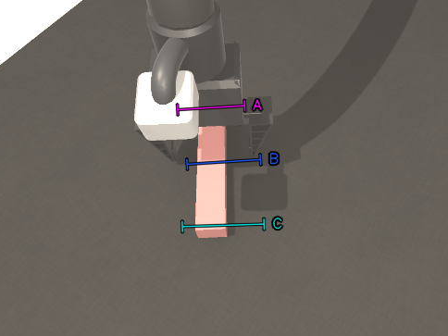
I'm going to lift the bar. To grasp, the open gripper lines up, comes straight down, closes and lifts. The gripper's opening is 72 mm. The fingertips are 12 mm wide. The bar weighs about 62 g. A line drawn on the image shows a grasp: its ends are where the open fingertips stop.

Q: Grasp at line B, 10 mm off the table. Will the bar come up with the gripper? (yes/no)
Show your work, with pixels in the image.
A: Open fingertips: (187, 164) and (260, 159)
Way in: clear.
The fingers overlap it by 10 mm from their tips.
Width at the pads: 26 mm
Once gripped, the pads press on it head-on.
Weight: about 62 g
Center of mass: (212, 168), 6 mm horizontally from the middle of where it's gripped
The pads can hold that.
Answer: yes
